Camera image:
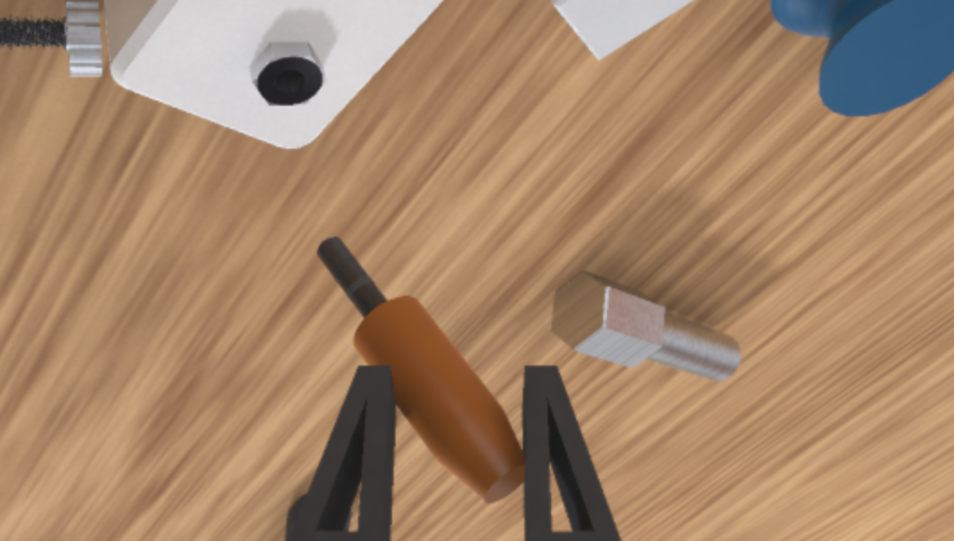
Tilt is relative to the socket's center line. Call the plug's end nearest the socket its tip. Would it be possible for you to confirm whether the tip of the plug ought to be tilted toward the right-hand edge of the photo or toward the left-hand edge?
It ought to be tilted toward the right-hand edge.

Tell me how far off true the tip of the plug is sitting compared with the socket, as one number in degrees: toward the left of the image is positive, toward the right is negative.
19°
